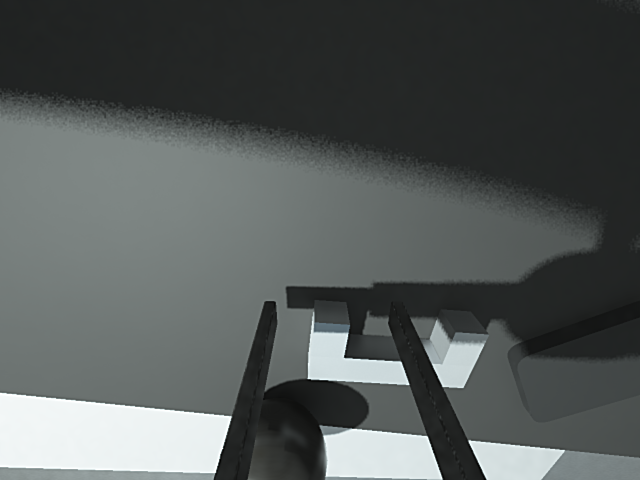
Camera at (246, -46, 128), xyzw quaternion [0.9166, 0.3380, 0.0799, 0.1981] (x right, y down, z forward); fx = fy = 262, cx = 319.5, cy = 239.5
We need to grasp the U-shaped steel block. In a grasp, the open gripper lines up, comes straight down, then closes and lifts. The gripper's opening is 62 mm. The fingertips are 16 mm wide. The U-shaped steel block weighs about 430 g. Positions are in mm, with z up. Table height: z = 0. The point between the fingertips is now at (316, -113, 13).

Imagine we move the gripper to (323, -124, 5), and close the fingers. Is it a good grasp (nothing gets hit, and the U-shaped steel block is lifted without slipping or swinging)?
Yes.

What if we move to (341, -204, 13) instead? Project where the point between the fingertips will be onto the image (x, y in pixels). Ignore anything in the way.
(272, 409)

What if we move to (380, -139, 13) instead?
(379, 385)

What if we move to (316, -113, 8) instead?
(332, 305)

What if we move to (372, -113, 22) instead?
(405, 371)
